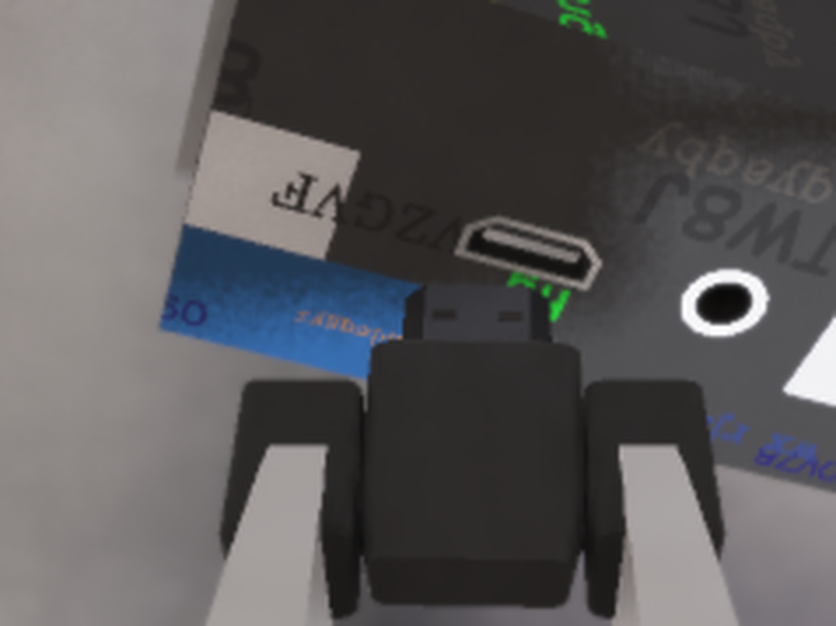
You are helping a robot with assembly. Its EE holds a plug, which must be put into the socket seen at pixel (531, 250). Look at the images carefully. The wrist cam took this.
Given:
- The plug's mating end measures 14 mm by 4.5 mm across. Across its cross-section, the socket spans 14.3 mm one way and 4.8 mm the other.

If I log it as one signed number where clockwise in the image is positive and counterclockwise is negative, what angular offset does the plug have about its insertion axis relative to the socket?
-19°
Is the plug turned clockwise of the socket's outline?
No.
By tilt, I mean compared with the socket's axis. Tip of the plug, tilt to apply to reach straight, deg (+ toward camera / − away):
-3°
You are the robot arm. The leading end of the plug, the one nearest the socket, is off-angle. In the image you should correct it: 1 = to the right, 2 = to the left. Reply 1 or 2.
2
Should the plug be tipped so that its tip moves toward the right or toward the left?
Its tip should move toward the left.
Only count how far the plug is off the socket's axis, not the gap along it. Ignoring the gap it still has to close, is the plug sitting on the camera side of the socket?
Yes
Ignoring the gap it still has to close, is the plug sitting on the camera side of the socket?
Yes
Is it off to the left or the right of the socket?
left
